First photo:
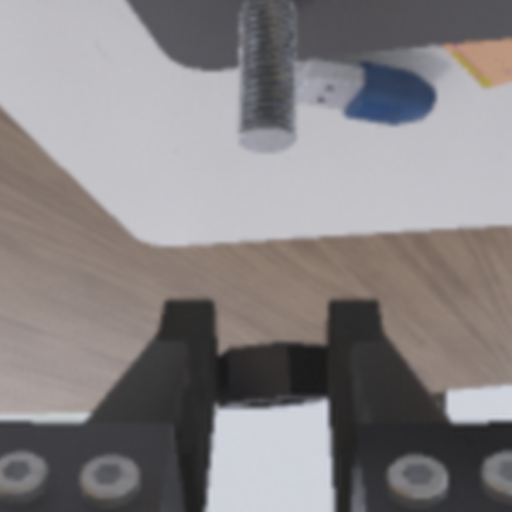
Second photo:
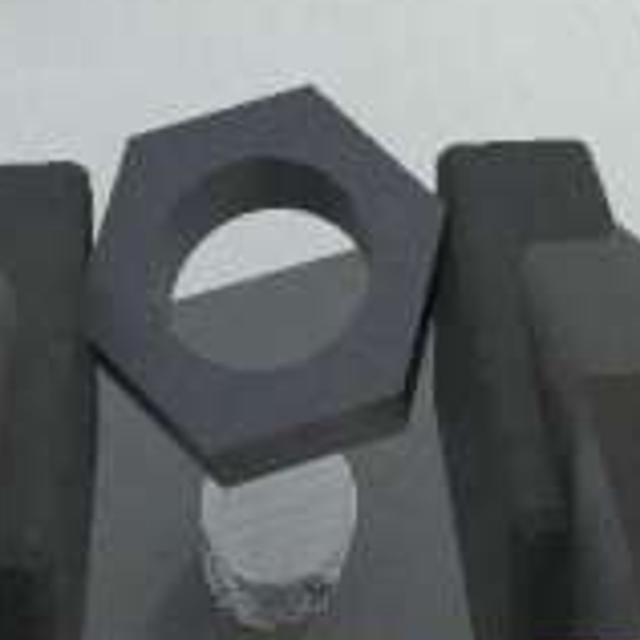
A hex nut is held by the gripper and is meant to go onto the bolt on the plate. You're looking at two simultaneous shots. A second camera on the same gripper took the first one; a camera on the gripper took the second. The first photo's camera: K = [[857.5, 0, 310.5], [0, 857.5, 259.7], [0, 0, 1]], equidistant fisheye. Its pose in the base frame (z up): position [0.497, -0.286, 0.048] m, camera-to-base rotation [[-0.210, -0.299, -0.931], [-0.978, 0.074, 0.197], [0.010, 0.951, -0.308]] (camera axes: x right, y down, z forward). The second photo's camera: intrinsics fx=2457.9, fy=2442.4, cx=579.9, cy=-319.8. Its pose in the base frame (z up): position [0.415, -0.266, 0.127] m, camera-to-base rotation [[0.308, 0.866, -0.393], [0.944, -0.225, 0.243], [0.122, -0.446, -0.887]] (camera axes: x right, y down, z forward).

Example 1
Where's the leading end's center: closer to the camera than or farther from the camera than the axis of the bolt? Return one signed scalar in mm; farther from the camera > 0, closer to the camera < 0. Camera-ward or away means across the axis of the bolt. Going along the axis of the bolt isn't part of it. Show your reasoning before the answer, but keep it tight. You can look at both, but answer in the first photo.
Leading end at [269, 350], bolt at [266, 141]
Gap along the axis ≈ 27.3 mm
Pushed straight on, it lands at [270, 153]
Its miss has a component of 12.0 px farther from the camera
Scale that way ≈ 3.19 px/mm
Offset = 12.0 / 3.19 = 3.8 mm
So: 3.8
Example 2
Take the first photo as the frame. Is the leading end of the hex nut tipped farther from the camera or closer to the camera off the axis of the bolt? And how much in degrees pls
Closer, 3°
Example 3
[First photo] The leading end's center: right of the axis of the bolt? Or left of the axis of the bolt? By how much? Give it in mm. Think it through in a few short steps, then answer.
Leading end at [269, 350], bolt at [266, 141]
Gap along the axis ≈ 27.3 mm
Pushed straight on, it lands at [270, 153]
Its miss has a component of 4.3 px right
Scale that way ≈ 7.44 px/mm
Offset = 4.3 / 7.44 = 0.6 mm
So: Right, 0.6 mm
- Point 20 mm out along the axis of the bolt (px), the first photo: [265, 287]
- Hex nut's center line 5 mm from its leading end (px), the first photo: [273, 389]
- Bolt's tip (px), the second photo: [279, 502]
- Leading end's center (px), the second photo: [274, 309]
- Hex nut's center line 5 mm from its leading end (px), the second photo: [265, 274]
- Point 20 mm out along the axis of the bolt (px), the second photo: [285, 433]
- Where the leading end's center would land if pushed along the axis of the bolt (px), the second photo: [267, 425]
